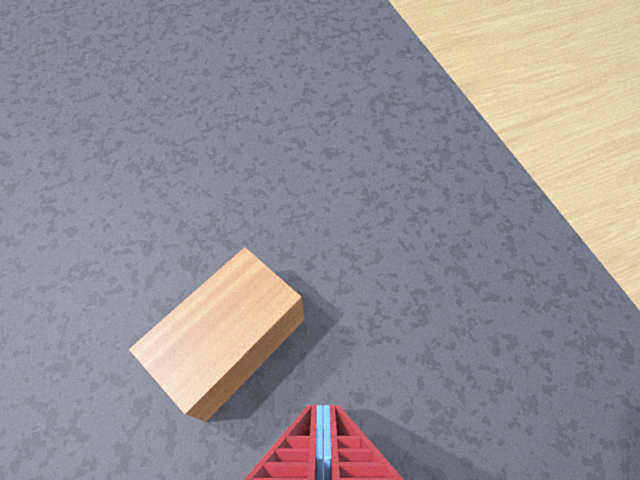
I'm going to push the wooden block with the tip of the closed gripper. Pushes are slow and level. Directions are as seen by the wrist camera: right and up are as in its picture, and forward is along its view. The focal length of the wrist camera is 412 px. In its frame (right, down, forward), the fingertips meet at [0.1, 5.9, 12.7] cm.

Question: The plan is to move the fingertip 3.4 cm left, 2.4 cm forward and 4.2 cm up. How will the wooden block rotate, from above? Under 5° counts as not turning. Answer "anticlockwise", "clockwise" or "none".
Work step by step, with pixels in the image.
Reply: The push goes from [323, 431] to [230, 284].
In the image, it goes mostly up.
The center of mass is at [225, 333].
The push's line passes right of the center of mass.
Pushing up, right of the center of mass, turns it counterclockwise.
Answer: anticlockwise

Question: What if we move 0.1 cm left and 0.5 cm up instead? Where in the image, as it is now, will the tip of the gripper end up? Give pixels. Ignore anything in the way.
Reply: [319, 416]
